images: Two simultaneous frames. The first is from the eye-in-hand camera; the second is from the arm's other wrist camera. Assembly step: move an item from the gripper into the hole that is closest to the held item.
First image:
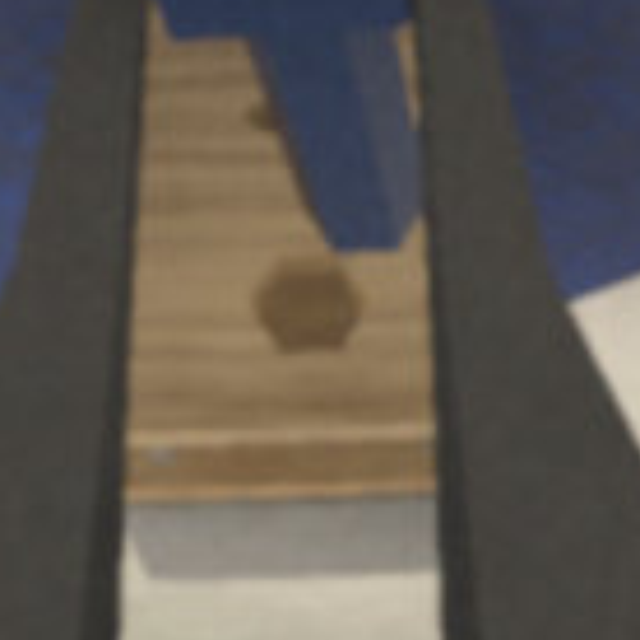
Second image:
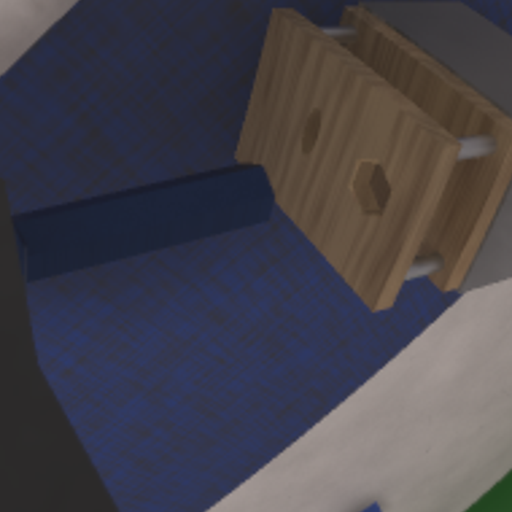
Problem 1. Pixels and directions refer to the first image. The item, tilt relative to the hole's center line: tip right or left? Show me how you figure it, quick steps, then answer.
Tip at [365, 200]
30 mm back along its center line: [327, 63]
If it were straight, that would be at [363, 64]
The difference has a component of 36.0 px left
At about 11.65 px/mm, that's 36.0 / 11.65 = 3.1 mm
Its rear end leans asin(3.1 / 30) = 6° that way, so its tip points right
Final answer: Right
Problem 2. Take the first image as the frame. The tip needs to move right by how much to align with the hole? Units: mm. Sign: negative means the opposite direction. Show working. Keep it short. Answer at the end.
Tip at [365, 200], hole at [309, 301]
Gap along the axis ≈ 35.8 mm
Pushed straight in, it lands at [367, 321]
Its miss has a component of 57.1 px right
Scale that way ≈ 8.74 px/mm
Offset = 57.1 / 8.74 = 6.5 mm
Final answer: -6.5
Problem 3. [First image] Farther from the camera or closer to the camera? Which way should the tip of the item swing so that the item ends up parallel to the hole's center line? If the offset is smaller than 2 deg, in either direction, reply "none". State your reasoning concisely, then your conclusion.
If it were straight, the item would be seen about 23° from end-on
It's seen about 24° from end-on
Its rear end leans 24 - 23 = 1° farther from the camera, so its tip points closer to the camera
Final answer: none
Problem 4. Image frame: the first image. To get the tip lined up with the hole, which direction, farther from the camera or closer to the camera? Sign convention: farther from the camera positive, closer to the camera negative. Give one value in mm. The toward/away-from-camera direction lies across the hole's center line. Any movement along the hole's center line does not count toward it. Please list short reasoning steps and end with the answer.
The first image: tip at [365, 200], hole at [309, 301]
The second image: tip at [257, 191], hole at [369, 188]
Let g be the gap along the axis, d the offset away from the first image's camera, and s the offset to the right in the first image
s ≈ 6.5 mm
In the first image it looks 9.4 mm out along the axis: 0.34 g + 0.94 d - 0.04 s = 9.4
In the second image it looks 22.2 mm out along the axis: 0.74 g + 0.51 d - 0.44 s = 22.2
Solving: g = 35.7 mm, d = -2.6 mm
Final answer: 2.6
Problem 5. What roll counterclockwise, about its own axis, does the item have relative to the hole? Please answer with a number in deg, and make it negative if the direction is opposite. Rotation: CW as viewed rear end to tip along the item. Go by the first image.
-1
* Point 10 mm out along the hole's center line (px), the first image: [306, 270]
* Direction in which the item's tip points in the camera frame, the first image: [0.15, 0.56, 0.82]
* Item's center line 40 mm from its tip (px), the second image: [72, 236]
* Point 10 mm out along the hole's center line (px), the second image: [337, 193]
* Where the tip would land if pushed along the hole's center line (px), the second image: [386, 171]
